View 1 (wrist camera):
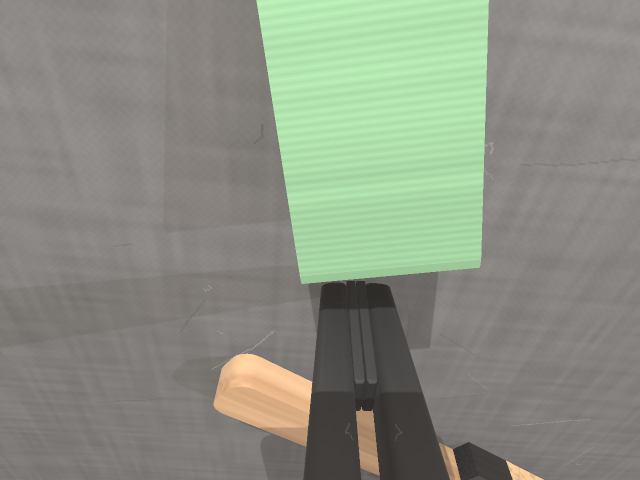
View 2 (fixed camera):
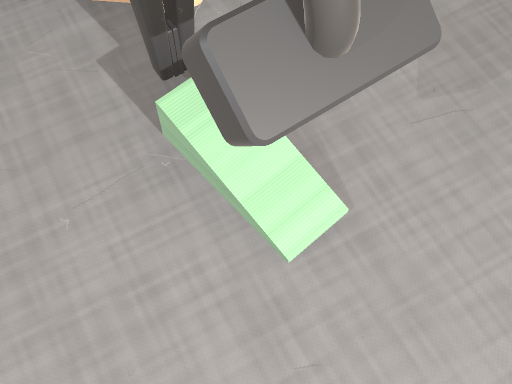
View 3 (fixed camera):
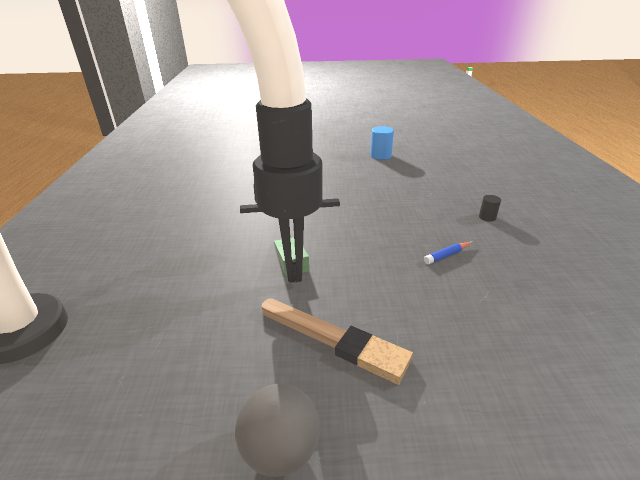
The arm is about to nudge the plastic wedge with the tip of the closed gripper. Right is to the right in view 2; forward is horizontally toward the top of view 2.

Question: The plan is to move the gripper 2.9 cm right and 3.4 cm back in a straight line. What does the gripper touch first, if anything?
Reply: The plastic wedge
